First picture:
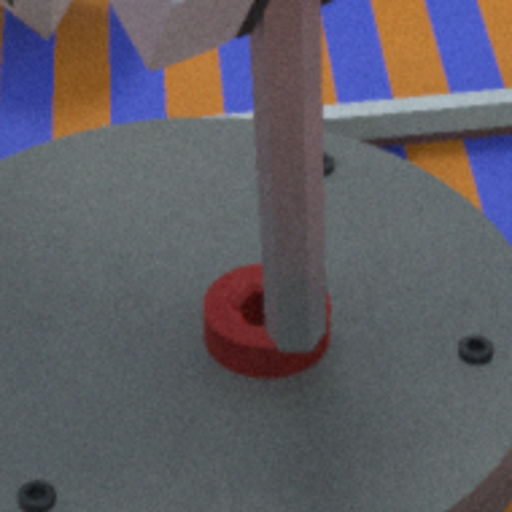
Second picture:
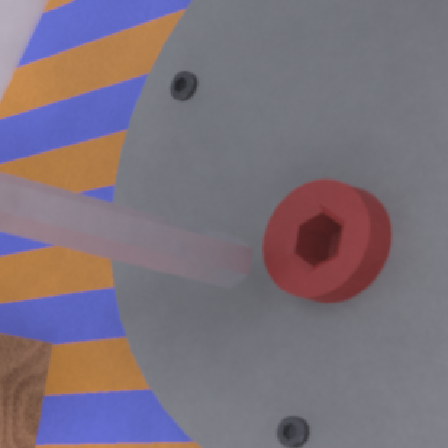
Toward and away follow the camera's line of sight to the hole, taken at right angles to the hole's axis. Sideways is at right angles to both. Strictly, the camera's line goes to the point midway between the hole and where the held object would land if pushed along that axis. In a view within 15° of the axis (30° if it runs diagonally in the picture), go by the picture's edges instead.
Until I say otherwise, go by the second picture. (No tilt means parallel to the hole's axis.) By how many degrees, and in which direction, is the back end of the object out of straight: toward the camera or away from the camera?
9°, away from the camera
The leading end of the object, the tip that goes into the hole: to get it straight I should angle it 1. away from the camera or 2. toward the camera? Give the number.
1
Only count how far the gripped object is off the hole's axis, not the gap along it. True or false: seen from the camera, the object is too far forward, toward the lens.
False
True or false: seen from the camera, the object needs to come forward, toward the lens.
True
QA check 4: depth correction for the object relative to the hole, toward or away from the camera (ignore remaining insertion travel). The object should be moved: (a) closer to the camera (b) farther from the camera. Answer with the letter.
a
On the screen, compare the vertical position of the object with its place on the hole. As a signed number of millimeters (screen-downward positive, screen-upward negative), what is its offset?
+5.5 mm
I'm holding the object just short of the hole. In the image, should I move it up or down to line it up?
up
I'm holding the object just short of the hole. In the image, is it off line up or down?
down
